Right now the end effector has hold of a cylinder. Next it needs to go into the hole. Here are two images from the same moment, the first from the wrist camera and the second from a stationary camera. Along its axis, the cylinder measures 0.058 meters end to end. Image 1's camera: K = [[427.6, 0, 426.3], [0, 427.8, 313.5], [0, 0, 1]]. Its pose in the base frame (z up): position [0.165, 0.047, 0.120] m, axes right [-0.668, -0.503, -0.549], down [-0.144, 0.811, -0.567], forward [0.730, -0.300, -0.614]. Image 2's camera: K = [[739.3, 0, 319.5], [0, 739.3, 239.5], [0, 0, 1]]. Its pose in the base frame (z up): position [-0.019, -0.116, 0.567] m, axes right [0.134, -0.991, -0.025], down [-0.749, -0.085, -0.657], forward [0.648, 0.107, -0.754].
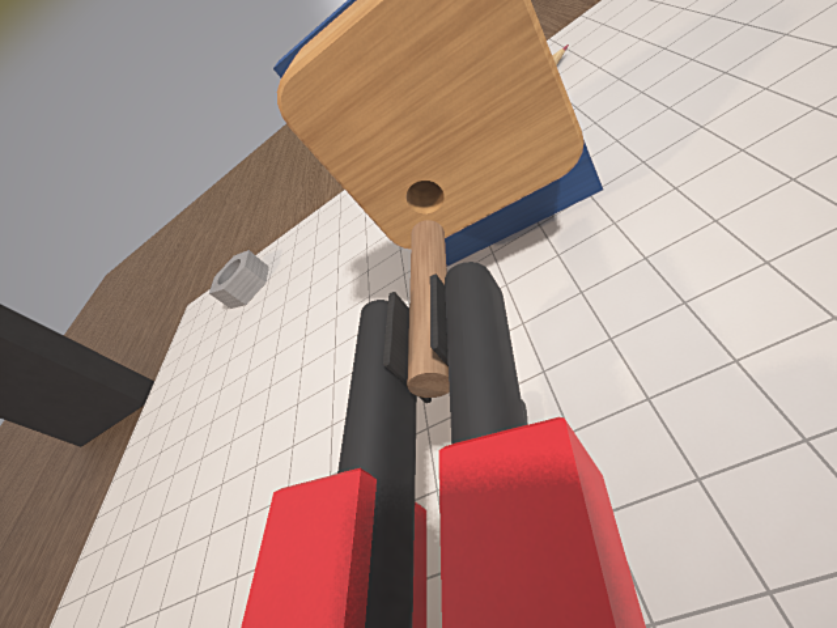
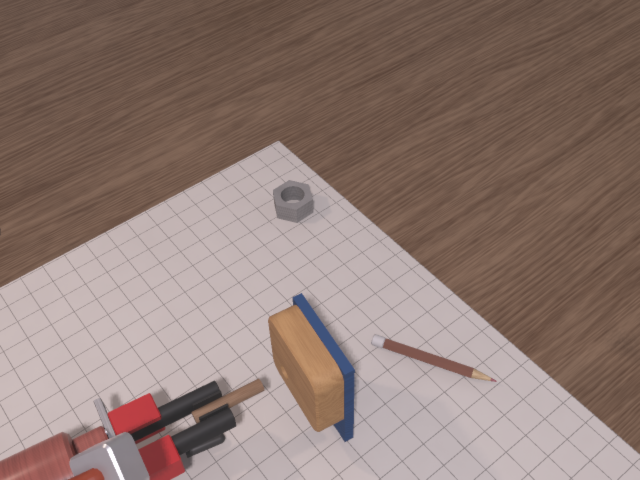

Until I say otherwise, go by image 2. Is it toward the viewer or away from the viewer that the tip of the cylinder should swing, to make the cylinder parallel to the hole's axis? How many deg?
0°
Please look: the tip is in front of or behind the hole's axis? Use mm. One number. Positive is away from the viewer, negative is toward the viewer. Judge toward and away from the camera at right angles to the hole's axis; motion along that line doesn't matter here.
1
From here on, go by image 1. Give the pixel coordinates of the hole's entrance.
(425, 197)
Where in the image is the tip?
(427, 234)
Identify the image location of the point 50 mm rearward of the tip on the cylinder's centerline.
(430, 357)
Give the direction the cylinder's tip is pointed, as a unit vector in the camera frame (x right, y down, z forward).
[-0.01, -0.74, 0.68]
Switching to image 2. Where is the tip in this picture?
(261, 384)
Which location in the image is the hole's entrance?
(284, 372)
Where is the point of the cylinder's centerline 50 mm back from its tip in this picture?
(203, 413)
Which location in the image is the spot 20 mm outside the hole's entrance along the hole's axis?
(261, 383)
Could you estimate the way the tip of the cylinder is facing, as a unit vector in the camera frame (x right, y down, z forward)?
[0.87, -0.39, 0.30]
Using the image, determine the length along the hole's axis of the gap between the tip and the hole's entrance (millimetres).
21 mm
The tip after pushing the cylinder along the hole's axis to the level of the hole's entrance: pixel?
(284, 373)
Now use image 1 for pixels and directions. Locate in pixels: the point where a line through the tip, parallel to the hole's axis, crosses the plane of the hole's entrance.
(427, 199)
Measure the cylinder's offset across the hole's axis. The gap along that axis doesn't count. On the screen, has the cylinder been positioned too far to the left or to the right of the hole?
It has been positioned too far to the right.
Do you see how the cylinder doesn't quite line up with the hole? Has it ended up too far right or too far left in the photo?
It's ended up too far right.
